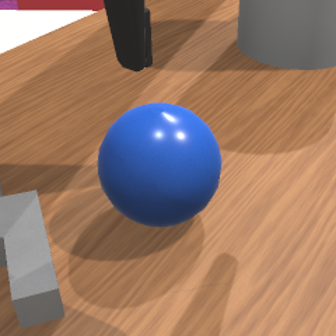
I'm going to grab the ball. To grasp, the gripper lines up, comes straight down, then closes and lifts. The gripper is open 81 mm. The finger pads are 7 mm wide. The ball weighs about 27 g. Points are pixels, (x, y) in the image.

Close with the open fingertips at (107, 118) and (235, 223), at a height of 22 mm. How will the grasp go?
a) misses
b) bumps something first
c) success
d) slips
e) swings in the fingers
c
